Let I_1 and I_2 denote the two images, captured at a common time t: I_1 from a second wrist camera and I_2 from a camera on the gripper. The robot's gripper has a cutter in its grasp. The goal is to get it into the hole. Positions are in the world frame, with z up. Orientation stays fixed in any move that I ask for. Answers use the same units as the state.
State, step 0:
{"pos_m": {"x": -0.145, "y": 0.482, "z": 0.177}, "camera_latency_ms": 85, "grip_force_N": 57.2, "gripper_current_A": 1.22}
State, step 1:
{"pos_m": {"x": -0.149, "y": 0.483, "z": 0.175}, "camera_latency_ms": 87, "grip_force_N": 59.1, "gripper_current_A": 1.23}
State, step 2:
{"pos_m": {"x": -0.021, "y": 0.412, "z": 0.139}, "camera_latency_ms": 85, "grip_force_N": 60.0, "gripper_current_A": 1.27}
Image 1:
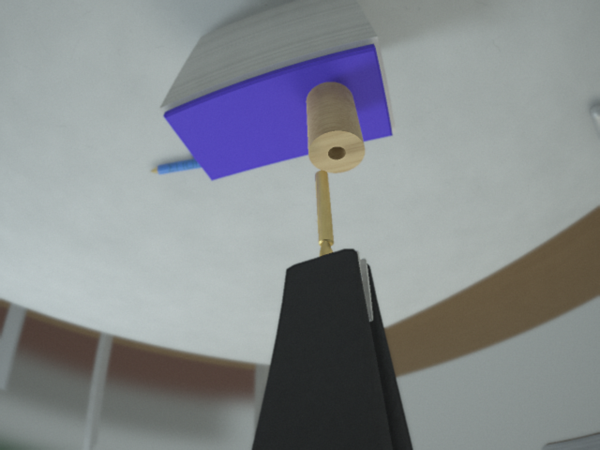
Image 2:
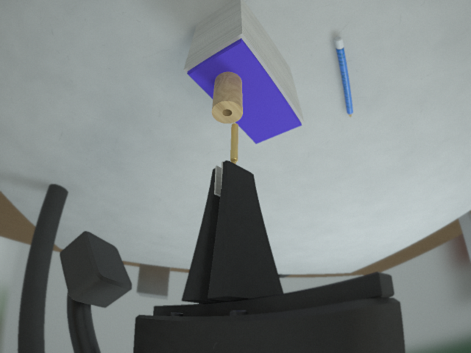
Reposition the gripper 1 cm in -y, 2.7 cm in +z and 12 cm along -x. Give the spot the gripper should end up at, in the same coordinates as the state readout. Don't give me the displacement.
{"x": -0.141, "y": 0.402, "z": 0.166}
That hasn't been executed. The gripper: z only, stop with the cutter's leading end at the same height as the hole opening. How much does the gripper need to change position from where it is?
{"x": 0.000, "y": 0.000, "z": -0.006}
